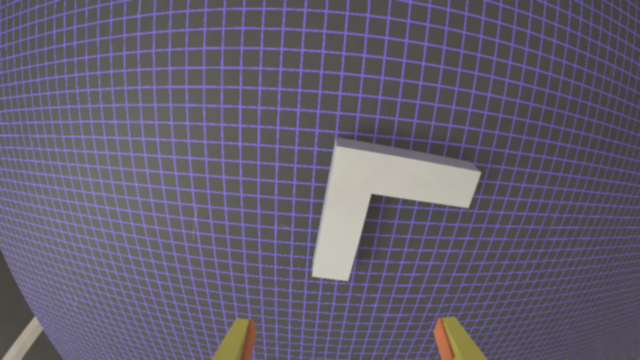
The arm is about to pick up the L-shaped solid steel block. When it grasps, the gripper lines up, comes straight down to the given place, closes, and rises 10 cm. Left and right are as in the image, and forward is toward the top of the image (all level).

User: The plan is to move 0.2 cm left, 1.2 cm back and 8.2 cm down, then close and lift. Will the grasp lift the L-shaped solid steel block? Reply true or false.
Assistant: false

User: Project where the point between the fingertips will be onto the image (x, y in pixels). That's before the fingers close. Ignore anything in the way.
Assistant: (337, 244)

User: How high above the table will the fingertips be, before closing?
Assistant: 2.6 cm

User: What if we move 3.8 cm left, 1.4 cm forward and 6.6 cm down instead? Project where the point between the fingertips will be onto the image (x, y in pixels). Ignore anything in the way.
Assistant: (277, 223)
